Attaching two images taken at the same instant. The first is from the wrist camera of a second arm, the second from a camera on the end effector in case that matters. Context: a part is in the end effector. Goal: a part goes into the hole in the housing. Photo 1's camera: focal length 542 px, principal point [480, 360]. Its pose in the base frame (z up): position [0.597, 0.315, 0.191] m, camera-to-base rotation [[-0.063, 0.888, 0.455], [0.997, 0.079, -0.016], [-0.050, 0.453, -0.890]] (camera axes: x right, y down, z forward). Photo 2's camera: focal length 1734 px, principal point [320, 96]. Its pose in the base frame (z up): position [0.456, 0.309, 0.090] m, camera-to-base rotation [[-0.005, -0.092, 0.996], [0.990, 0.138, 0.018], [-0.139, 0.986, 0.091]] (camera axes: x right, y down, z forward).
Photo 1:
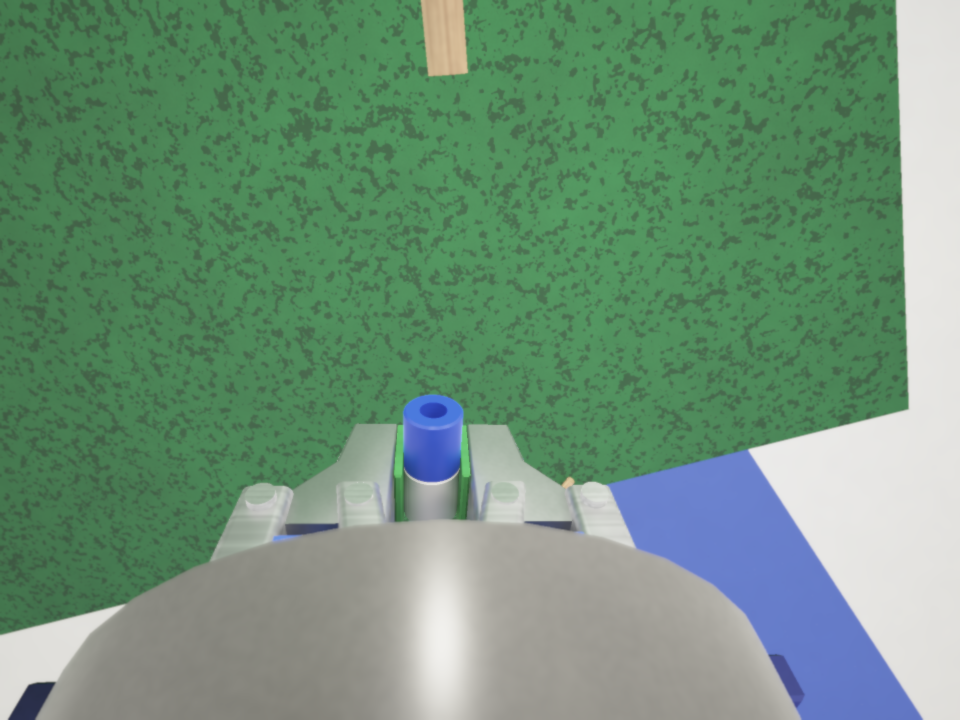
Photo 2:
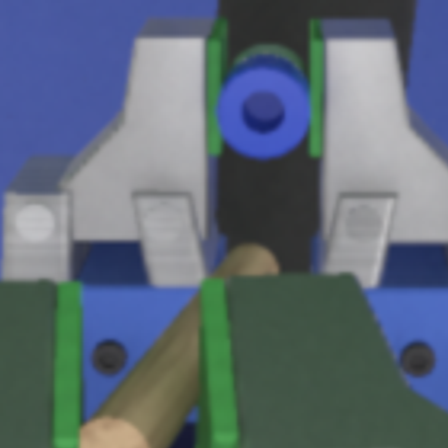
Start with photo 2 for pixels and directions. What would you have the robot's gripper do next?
Swing the part's rear end 8° right, pivoting on its tip. Move the part 0.0057 m up in the image. Then push it straight in.
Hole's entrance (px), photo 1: [433, 410]
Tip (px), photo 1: [448, 74]
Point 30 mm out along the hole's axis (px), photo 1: [438, 245]
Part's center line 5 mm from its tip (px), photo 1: [444, 25]
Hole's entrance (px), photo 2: [263, 112]
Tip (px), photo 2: [250, 272]
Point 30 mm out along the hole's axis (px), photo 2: [254, 157]
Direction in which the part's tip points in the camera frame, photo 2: [0.13, -0.12, 0.98]
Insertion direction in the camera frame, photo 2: [-0.01, -0.13, 0.99]
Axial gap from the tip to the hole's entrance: 0.0530 m
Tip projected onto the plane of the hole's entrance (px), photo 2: [266, 162]
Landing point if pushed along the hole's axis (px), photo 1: [435, 429]
